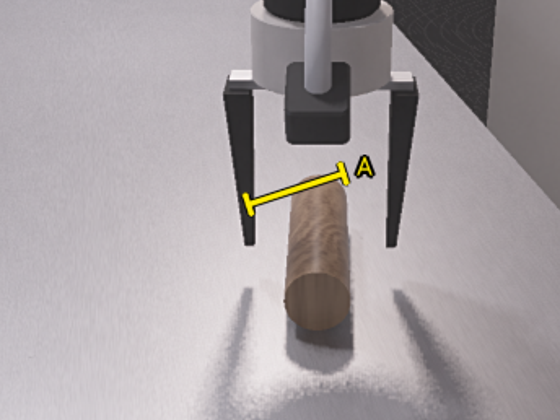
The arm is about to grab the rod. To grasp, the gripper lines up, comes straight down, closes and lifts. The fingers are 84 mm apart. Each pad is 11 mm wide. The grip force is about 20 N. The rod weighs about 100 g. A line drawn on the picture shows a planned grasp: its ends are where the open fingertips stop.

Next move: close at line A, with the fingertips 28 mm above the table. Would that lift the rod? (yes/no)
no
